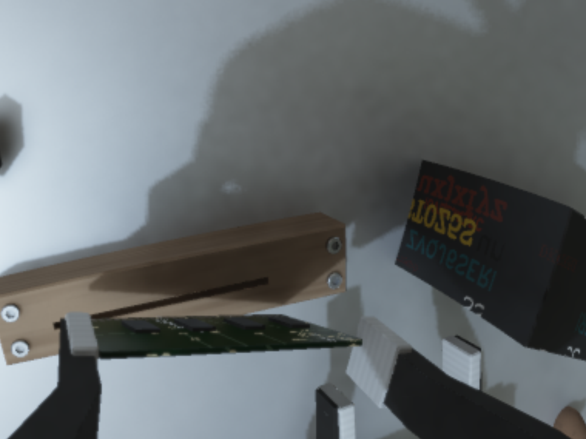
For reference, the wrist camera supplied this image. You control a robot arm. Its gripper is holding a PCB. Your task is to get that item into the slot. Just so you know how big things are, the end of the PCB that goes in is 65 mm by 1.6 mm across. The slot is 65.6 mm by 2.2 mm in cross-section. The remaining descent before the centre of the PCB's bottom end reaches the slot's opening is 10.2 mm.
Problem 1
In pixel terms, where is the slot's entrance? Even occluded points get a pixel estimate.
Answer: [165, 302]

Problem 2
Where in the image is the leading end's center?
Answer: [182, 319]

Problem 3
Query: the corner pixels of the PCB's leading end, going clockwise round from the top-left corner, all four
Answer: [69, 319], [277, 313], [277, 319], [69, 325]

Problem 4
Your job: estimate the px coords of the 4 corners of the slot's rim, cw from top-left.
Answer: [55, 322], [266, 277], [266, 284], [57, 329]

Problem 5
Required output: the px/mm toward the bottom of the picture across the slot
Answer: 3.2

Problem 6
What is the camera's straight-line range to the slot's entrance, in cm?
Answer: 15.4 cm

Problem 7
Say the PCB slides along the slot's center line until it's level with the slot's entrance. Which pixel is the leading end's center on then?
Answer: [172, 305]

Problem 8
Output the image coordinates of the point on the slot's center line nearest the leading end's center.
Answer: [173, 316]

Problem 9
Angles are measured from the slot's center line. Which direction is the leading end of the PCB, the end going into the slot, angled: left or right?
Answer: left

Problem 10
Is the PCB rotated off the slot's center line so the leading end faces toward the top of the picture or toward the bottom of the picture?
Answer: down

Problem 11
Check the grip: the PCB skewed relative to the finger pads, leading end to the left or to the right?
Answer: left

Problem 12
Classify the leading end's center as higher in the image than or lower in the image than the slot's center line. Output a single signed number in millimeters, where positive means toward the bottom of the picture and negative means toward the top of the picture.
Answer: 0.7

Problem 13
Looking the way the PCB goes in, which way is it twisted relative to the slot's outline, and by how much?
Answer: Clockwise, 13°

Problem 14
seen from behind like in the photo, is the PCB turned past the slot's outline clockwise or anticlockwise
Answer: clockwise

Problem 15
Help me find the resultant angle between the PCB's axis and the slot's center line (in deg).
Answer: 15
